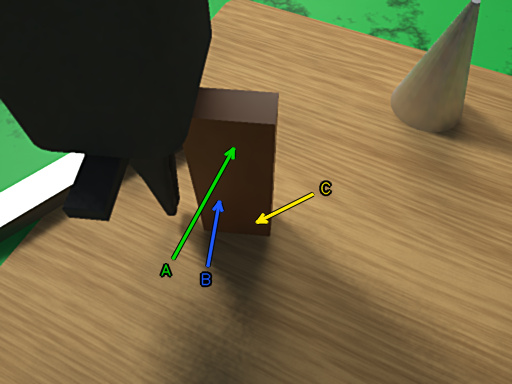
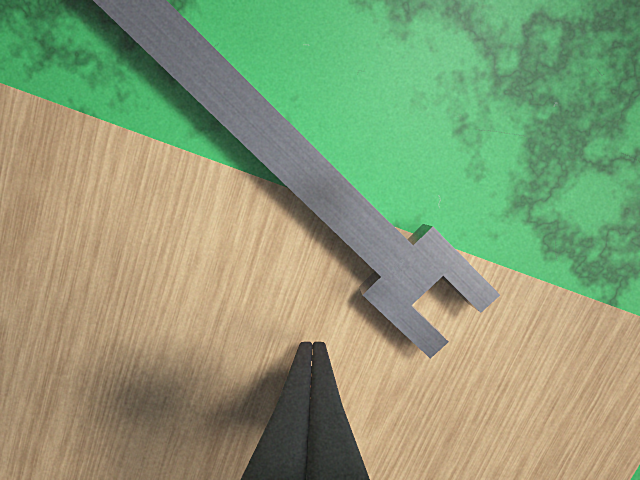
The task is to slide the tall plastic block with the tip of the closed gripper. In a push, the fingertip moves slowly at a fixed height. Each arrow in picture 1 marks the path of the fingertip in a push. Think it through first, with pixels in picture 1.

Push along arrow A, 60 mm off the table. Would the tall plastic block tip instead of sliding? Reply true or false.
Center of mass: [234, 174]
Path: [173, 258] to [233, 149]
The push is 60 mm up, and the edge of the base is 8 mm past the center of mass.
Tipping takes table friction over about 0.1, and most tables have more.
Answer: true
